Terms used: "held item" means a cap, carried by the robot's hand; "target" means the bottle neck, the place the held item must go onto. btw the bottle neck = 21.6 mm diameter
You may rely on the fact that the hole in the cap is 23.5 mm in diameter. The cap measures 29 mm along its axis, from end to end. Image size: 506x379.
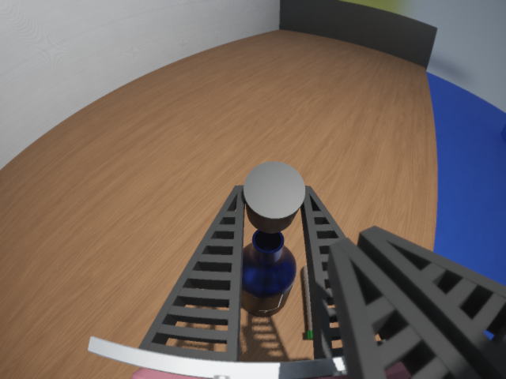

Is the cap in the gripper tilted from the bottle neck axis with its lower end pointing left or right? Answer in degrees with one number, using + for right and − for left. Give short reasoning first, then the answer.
Lower end at x=271, y=209
20 mm back along its center line: x=273, y=196
If it were straight, that would be at x=272, y=183
The difference has a component of 1.3 px right
At about 2.11 px/mm, that's 1.3 / 2.11 = 0.6 mm
Its rear end leans asin(0.6 / 20) = 2° that way, so its lower end points left
Answer: -2
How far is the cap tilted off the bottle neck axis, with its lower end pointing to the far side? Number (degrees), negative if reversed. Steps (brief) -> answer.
If it were straight, the cap would be seen about 38° from end-on
It's seen about 18° from end-on
Its rear end leans 38 - 18 = 20° to the near side, so its lower end points to the far side
Answer: 20
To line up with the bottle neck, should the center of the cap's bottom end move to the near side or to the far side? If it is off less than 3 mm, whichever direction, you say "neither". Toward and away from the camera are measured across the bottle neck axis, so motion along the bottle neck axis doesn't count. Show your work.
Lower end at x=271, y=209, bottle neck at x=268, y=239
Gap along the axis ≈ 35.2 mm
Pushed straight on, it lands at x=268, y=242
Its miss has a component of 3.0 px to the near side
Scale that way ≈ 1.29 px/mm
Offset = 3.0 / 1.29 = 2.3 mm
Answer: neither
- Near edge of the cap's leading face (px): x=268, y=233
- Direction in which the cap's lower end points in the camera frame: [0.02, 0.38, 0.92]
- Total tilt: 20 deg
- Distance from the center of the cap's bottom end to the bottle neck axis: 2.3 mm
